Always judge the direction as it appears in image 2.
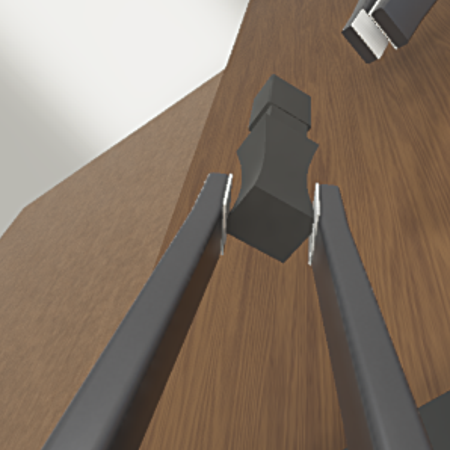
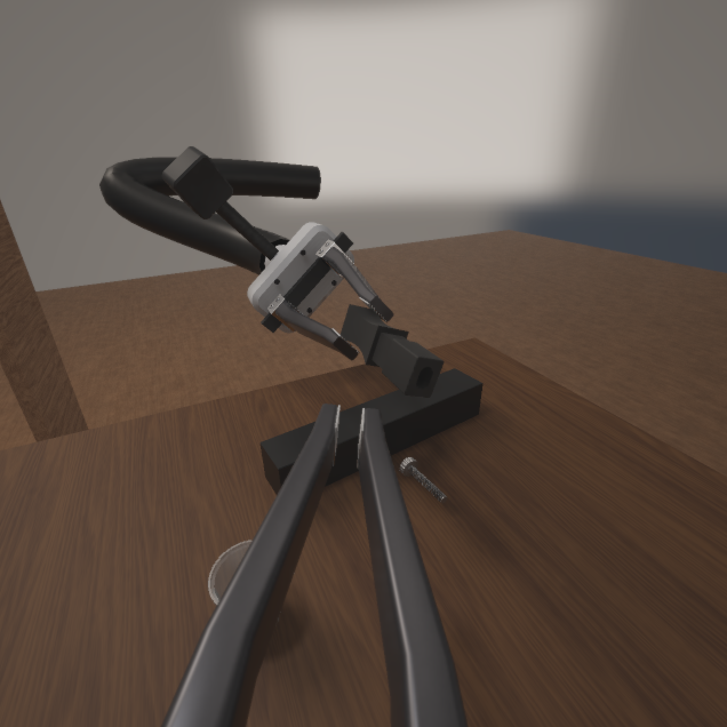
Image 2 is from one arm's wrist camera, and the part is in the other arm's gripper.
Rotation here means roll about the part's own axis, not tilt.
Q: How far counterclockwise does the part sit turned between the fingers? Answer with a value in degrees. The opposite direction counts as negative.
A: 28
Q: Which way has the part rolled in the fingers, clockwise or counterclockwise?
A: counterclockwise
